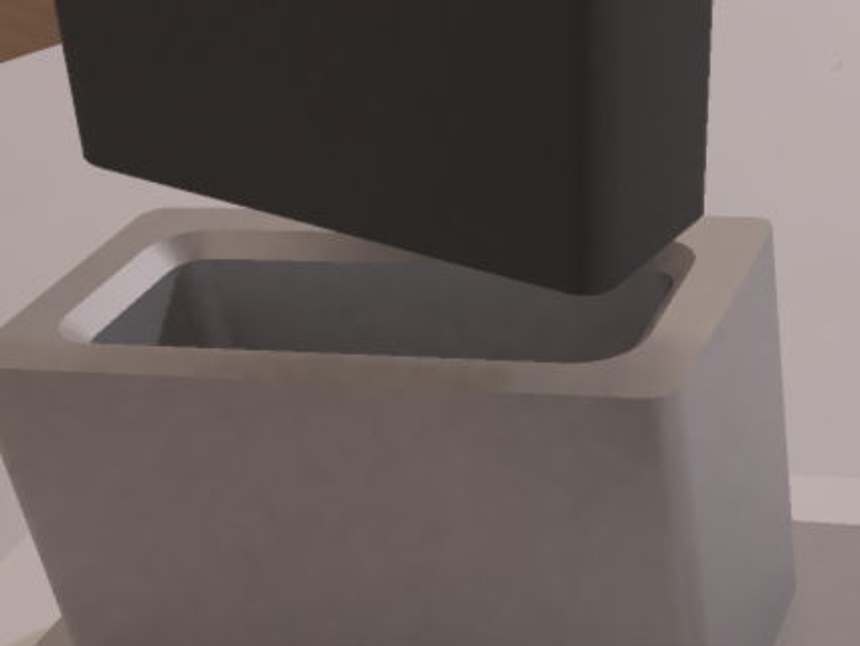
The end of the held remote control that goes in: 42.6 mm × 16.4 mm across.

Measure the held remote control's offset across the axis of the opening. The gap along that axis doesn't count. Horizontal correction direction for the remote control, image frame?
left
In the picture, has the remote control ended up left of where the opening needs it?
No
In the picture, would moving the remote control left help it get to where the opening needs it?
Yes
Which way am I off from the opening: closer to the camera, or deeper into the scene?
Closer to the camera.
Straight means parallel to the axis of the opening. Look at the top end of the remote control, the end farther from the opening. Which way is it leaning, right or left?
Right
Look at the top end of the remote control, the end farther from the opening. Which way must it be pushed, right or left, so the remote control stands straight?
Left
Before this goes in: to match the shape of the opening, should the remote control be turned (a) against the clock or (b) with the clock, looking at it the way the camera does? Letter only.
a
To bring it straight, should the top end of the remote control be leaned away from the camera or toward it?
Lean it 3 degrees away from the camera.
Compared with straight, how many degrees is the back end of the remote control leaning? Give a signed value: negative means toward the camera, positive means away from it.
-3°
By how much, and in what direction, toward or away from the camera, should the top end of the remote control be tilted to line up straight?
3° away from the camera
